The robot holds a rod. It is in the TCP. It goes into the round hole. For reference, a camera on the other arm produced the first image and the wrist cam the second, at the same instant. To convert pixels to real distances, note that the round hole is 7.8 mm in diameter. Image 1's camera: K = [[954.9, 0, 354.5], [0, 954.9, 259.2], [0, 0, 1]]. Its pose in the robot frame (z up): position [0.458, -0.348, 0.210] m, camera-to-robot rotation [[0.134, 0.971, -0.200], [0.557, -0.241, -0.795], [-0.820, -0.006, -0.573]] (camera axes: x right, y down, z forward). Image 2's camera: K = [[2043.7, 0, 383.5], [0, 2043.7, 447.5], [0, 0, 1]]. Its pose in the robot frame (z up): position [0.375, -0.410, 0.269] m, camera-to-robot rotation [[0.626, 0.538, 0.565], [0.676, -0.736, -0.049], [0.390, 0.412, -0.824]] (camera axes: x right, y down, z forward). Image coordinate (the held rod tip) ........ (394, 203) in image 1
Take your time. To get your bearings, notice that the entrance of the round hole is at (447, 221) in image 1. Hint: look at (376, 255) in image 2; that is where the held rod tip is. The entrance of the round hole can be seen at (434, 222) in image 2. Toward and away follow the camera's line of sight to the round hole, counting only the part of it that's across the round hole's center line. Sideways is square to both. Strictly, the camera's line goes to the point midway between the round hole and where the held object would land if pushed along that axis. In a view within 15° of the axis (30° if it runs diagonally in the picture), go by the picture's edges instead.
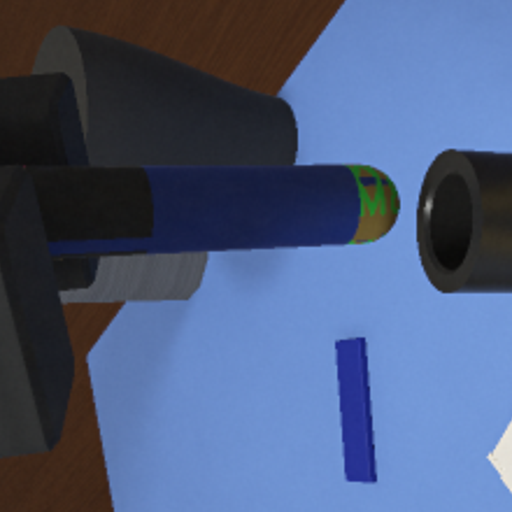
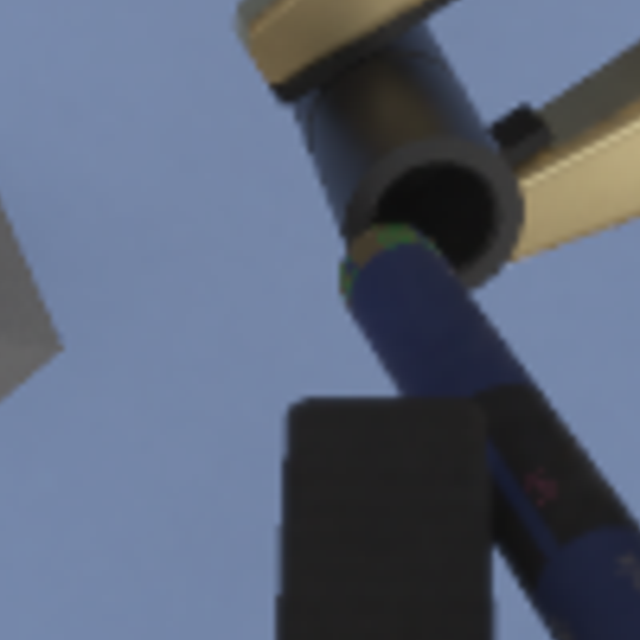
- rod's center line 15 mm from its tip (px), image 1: (221, 208)
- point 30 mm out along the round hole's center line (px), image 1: (53, 210)
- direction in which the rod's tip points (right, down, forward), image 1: [0.89, -0.05, 0.46]
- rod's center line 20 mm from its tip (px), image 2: (491, 425)
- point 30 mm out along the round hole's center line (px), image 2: (561, 488)
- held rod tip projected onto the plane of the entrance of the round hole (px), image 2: (367, 234)
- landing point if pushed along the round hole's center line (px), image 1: (425, 204)
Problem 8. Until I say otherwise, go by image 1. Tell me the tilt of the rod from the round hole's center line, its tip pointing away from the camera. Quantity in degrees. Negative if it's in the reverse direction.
6
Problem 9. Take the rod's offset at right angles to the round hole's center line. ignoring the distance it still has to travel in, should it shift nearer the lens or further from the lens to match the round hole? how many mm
nearer the lens, 4.1 mm
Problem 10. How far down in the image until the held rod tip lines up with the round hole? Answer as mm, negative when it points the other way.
1.3
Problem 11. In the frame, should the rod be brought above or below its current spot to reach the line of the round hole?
Below
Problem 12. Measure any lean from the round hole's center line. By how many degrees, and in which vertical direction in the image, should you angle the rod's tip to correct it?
3° down
